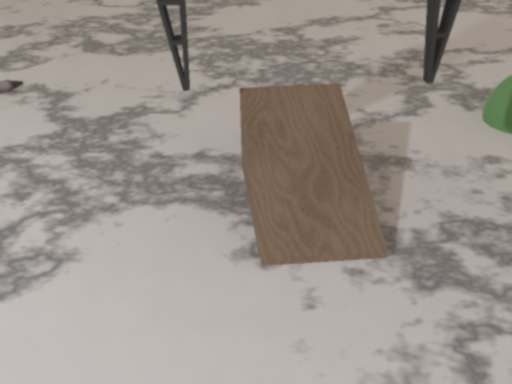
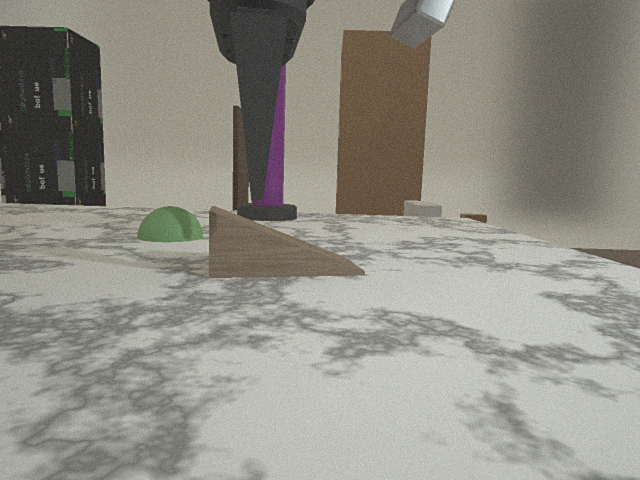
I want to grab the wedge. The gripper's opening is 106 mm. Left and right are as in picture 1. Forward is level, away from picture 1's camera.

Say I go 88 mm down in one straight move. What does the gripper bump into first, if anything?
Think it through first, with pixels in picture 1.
Path of the gripper's tip: (307, 85) to (305, 255)
Height above the table: 50 mm to -38 mm
After 51 mm, a finger hits the table at (195, 193).
Answer: The table
